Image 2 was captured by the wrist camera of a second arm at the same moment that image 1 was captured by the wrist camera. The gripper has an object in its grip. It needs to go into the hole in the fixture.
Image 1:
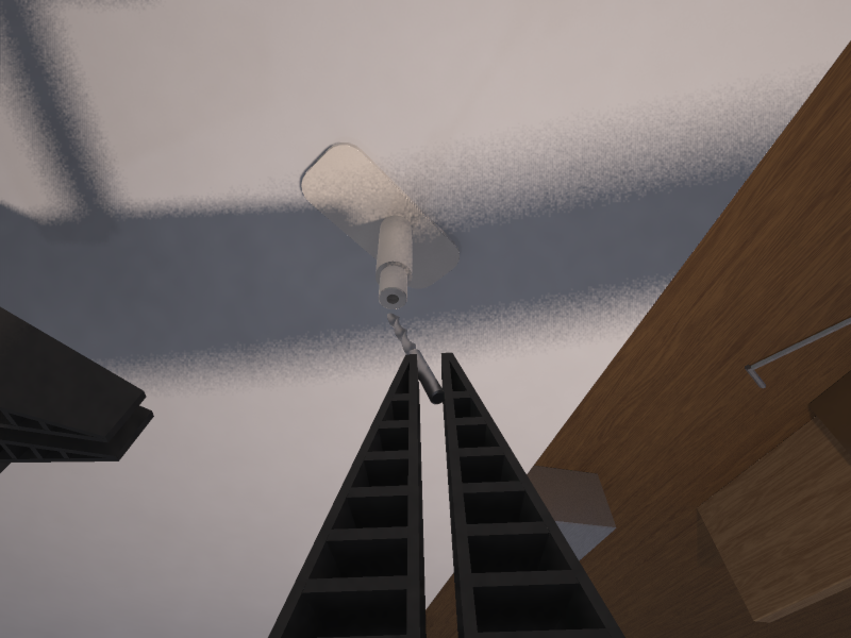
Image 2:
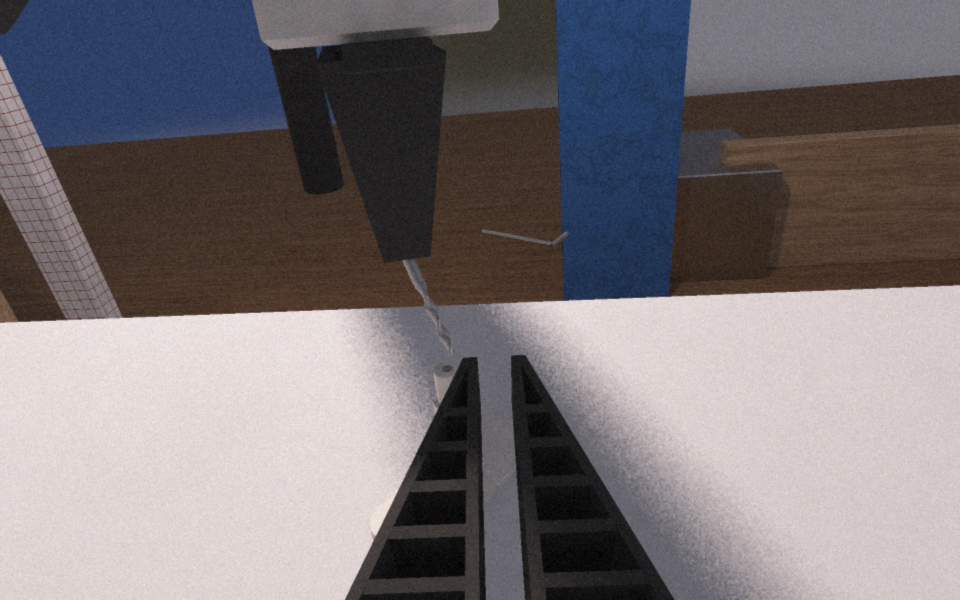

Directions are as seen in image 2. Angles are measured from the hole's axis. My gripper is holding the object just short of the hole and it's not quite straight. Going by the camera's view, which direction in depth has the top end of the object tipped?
Away from the camera
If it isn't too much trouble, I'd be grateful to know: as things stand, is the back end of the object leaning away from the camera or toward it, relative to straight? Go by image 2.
Away
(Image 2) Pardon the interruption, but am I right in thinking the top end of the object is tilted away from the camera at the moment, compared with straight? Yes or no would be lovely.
Yes
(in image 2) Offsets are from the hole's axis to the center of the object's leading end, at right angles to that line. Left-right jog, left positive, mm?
3 mm
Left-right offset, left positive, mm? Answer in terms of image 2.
-3 mm
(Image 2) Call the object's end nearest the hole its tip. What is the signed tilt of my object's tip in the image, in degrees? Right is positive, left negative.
16°
